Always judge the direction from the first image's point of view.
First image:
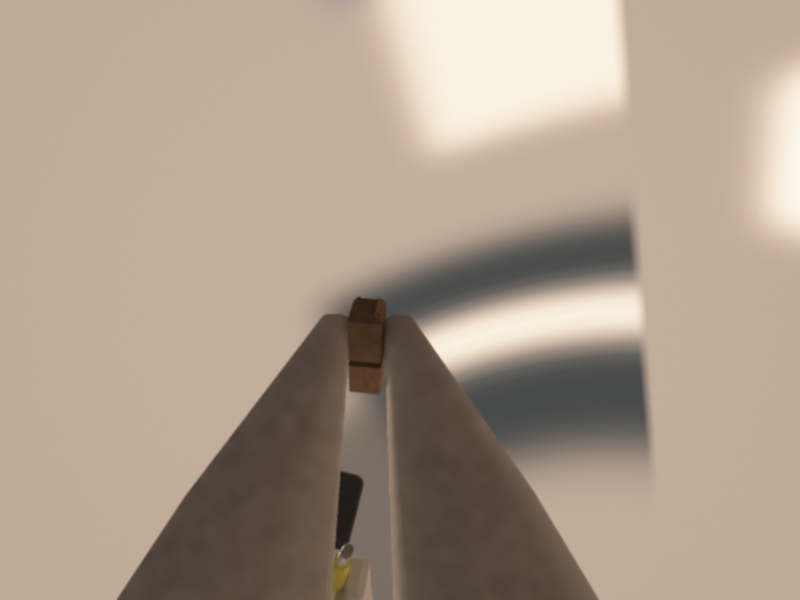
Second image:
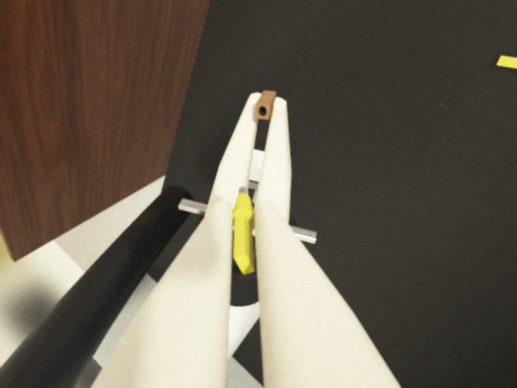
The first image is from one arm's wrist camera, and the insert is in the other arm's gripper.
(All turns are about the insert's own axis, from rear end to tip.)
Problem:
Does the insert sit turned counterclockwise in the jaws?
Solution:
no
